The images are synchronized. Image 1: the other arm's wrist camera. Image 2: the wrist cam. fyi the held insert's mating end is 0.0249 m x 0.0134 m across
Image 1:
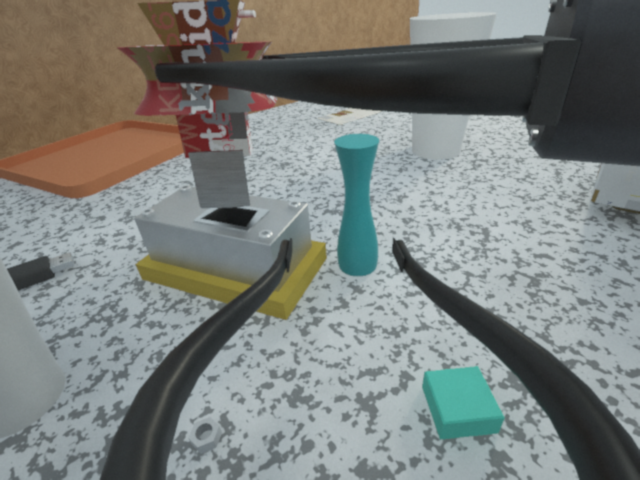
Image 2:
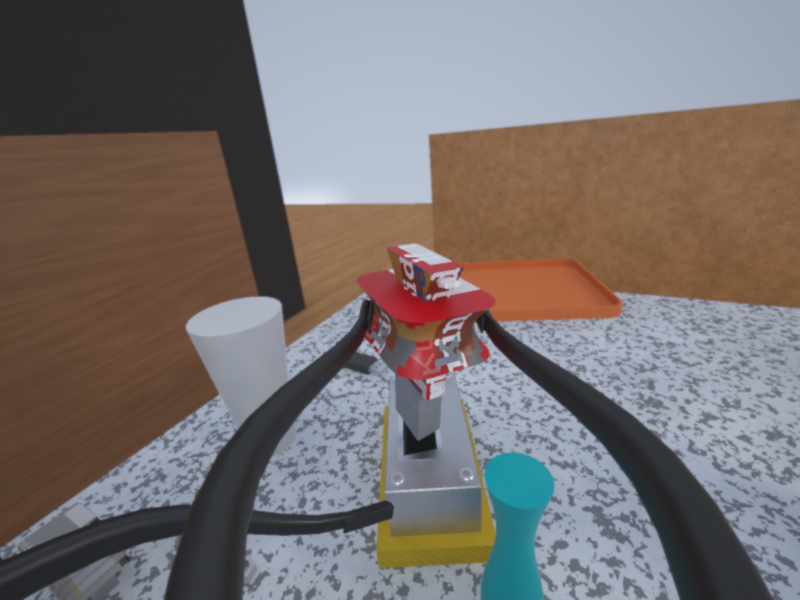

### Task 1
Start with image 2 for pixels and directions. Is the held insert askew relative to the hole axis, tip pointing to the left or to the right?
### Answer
left

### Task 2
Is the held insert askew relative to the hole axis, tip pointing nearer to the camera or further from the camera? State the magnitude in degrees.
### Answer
0°

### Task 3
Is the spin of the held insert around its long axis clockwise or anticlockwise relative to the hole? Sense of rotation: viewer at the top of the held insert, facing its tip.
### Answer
anticlockwise

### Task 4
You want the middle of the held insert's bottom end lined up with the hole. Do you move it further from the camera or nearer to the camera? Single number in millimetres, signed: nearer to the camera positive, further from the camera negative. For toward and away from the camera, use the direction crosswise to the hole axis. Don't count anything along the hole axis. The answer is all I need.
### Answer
0.4
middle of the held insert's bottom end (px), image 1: [227, 202]
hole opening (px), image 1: [231, 215]
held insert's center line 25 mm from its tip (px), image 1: [219, 154]
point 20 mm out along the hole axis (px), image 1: [223, 179]
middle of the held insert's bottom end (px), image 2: [418, 420]
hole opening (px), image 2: [419, 432]
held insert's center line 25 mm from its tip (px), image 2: [419, 379]
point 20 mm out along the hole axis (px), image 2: [416, 401]
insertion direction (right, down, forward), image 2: [0.08, 0.92, 0.39]
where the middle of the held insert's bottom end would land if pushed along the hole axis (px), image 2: [418, 432]
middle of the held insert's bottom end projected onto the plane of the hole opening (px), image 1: [230, 215]

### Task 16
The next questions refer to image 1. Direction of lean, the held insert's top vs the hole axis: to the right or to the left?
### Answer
right

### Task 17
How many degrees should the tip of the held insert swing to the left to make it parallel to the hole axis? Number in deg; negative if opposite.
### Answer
-3
